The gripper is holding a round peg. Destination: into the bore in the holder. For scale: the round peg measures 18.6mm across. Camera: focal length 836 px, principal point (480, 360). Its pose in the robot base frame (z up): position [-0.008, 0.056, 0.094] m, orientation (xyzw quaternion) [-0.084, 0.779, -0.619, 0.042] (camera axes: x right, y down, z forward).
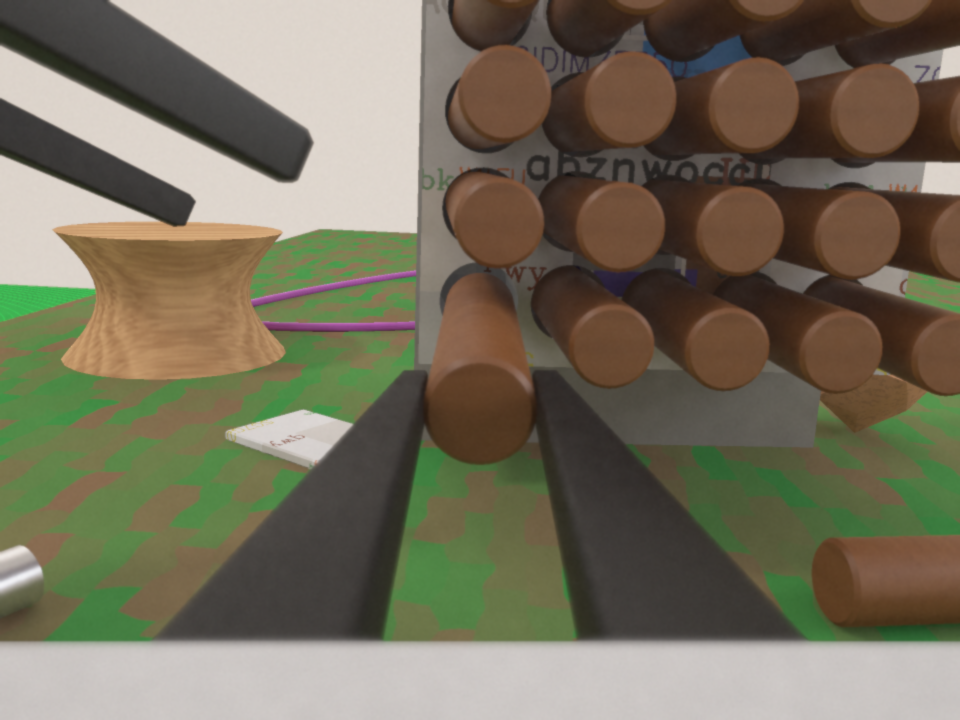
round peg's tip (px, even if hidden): (479, 306)
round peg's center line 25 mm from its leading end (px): (479, 325)
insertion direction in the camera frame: [-0.06, -0.23, 0.97]
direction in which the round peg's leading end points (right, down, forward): [0.00, -0.24, 0.97]
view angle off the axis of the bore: 10°
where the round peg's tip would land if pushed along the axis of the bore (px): (478, 302)
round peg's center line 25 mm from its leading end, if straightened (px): (486, 323)

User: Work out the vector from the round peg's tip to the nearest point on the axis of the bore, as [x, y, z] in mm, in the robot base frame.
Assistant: [0.0, 0.0, 0.4]

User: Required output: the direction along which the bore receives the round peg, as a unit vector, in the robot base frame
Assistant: [0.24, -0.97, 0.00]

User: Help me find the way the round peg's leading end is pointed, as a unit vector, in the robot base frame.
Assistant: [0.18, -0.98, 0.01]

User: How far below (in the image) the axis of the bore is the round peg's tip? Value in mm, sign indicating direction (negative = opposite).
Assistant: 0

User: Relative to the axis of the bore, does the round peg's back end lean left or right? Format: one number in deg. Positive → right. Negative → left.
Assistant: -3

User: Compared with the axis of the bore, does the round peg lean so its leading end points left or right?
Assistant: right

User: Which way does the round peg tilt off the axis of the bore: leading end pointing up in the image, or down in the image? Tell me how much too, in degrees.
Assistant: 1° up
